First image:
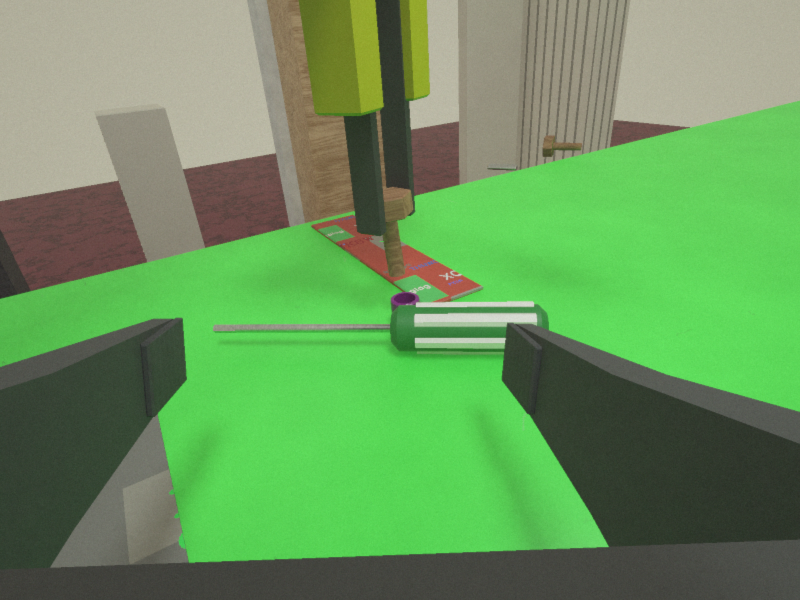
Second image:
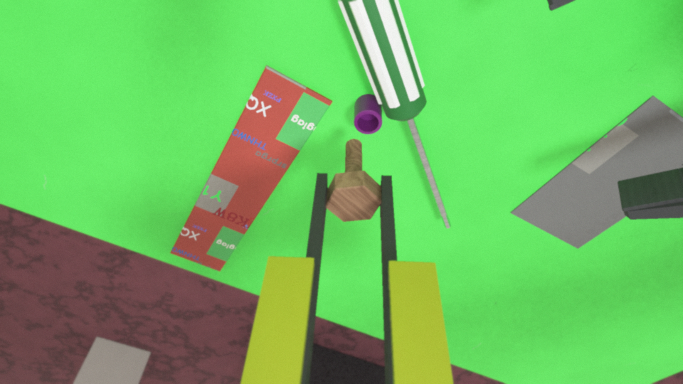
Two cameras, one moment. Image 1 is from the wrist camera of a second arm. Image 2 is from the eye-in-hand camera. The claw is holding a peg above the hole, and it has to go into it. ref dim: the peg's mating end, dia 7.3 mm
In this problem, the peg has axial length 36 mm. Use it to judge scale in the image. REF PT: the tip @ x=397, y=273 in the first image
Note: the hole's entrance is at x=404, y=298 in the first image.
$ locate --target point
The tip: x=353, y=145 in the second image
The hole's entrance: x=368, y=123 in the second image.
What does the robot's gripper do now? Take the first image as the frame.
Tilt the peg's tail end 4.2° right, pivoting on its tip. Move the peg 3 mm right and 8 mm to the near side. Then guide it straight in.
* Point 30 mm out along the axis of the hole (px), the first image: x=400, y=232
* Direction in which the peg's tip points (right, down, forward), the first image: [0.14, 0.88, 0.46]
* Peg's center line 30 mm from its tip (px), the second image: x=353, y=194
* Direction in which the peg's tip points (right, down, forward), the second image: [0.02, -0.72, 0.70]
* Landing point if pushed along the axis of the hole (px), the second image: x=354, y=134
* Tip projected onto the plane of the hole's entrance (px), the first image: x=398, y=289
